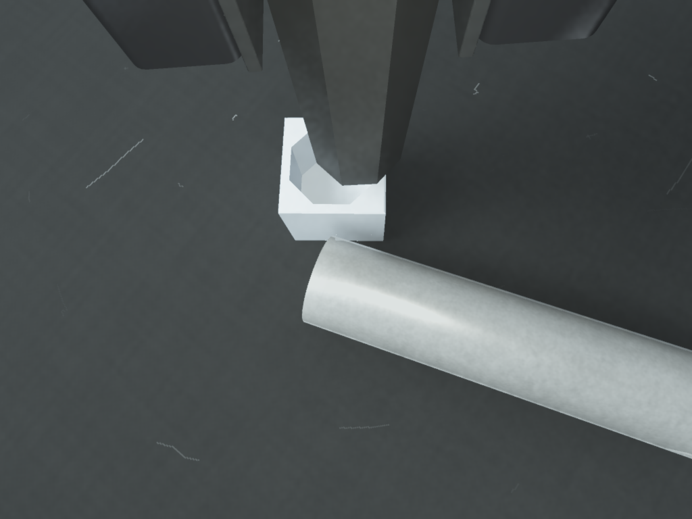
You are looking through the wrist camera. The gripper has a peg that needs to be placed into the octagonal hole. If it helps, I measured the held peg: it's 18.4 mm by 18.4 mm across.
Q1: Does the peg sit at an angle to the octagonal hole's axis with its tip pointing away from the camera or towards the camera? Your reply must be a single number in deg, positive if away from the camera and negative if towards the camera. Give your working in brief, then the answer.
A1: If it were straight, the peg would be seen about 29° from end-on
It's seen about 22° from end-on
Its rear end leans 29 - 22 = 7° towards the camera, so its tip points away from the camera
Answer: +7
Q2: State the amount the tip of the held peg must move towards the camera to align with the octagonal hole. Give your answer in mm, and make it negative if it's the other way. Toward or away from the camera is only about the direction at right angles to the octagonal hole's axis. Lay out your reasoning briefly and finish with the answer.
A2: Tip at (357, 146), octagonal hole at (333, 163)
Gap along the axis ≈ 8.6 mm
Pushed straight in, it lands at (359, 163)
Its miss has a component of 4.0 px towards the camera
Scale that way ≈ 3.78 px/mm
Offset = 4.0 / 3.78 = 1.1 mm
Answer: -1.1
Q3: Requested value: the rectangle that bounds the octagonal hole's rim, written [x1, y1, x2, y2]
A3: [289, 124, 377, 204]
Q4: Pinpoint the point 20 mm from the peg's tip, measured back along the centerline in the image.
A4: (356, 100)
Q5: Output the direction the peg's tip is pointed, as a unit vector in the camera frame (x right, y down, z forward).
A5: [0.04, 0.12, 0.99]
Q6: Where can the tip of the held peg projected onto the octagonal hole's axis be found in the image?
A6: (329, 145)
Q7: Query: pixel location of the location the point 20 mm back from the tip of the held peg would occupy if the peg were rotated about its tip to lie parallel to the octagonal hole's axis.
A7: (353, 89)
